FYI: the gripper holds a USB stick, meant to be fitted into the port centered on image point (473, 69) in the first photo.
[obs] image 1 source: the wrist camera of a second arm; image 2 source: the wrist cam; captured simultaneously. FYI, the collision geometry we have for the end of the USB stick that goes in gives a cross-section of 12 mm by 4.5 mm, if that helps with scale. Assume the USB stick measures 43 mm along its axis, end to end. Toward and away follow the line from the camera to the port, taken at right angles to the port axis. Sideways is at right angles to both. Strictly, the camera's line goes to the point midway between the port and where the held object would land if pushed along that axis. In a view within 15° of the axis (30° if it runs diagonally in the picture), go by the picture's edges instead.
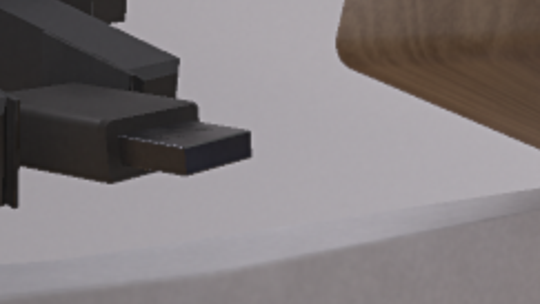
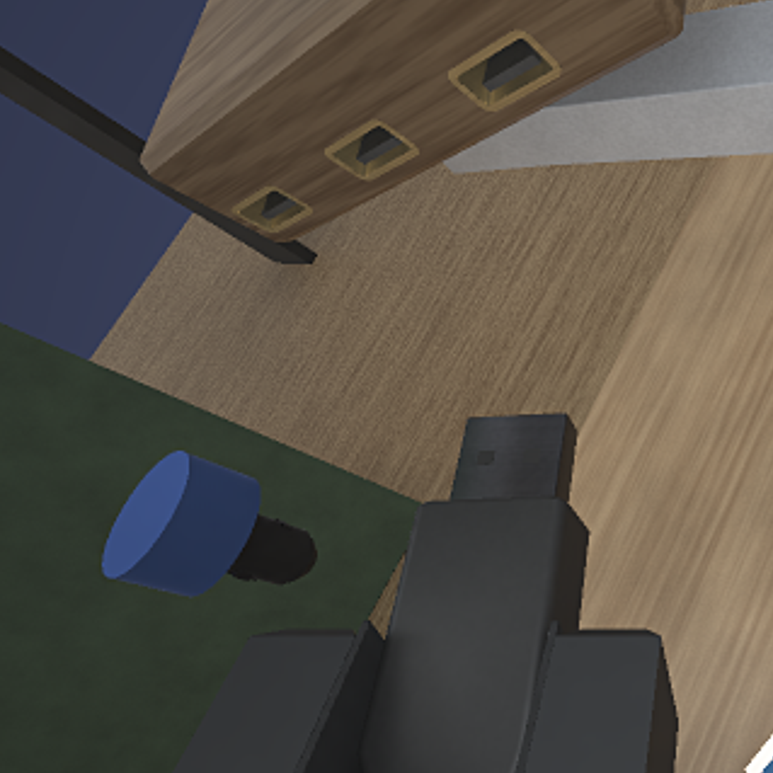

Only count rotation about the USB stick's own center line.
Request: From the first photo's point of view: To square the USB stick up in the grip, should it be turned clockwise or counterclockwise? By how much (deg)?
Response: counterclockwise, 4°
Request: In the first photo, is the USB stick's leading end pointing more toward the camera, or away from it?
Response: toward
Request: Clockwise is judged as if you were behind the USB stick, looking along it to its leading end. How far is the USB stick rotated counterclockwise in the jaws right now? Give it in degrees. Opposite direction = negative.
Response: 4
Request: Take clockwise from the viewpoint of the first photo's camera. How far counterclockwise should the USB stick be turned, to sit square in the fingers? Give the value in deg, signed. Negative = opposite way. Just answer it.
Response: 4
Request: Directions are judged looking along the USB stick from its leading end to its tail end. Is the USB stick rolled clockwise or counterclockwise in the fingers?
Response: clockwise
